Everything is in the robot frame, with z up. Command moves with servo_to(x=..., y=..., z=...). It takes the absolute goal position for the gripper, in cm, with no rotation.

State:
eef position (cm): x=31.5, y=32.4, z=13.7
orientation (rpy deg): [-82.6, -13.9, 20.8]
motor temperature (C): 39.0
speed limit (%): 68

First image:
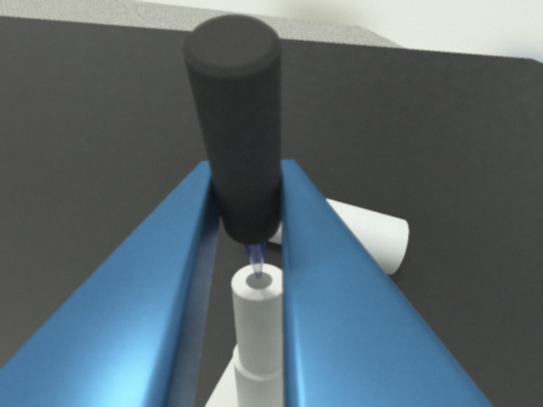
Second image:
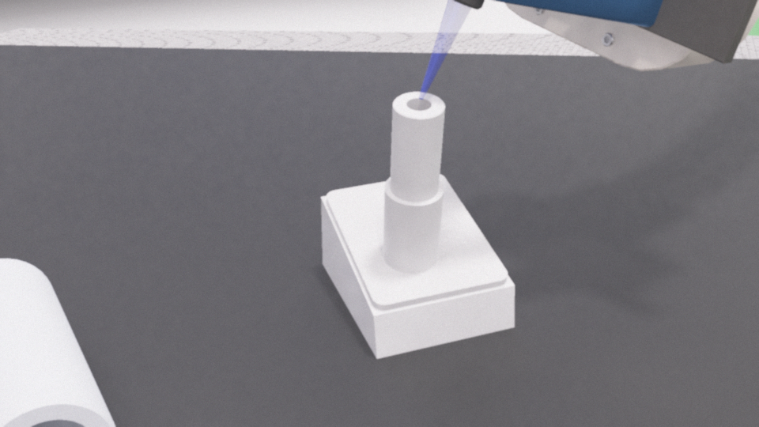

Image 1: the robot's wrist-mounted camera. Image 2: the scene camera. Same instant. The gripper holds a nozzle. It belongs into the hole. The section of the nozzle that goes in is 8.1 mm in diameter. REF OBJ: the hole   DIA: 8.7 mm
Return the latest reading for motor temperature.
39.0 C

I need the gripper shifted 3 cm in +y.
servo_to(x=31.5, y=35.4, z=13.7)
